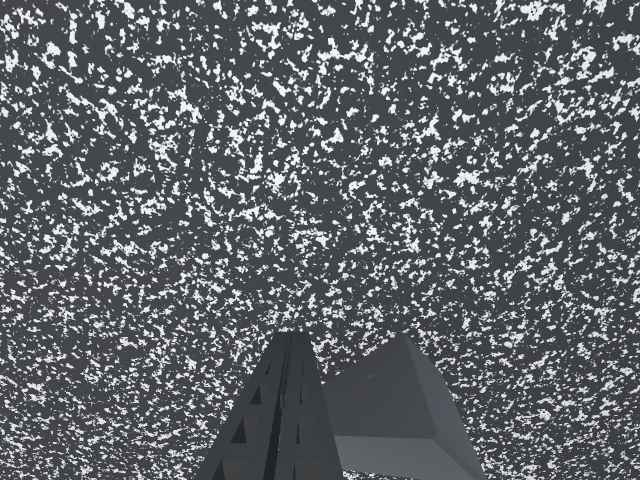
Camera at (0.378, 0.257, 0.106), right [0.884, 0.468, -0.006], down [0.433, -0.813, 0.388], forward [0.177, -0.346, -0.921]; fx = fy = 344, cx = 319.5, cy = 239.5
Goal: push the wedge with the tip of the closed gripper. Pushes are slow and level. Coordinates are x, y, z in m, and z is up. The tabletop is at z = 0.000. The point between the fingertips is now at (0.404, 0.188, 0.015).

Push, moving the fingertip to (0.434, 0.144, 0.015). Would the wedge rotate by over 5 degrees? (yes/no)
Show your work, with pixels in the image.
The push goes from (292, 338) to (313, 448).
In the image, it goes mostly down.
The center of mass is at (371, 418).
The push's line passes left of the center of mass.
Pushing down, left of the center of mass, turns it counterclockwise.
Answer: yes
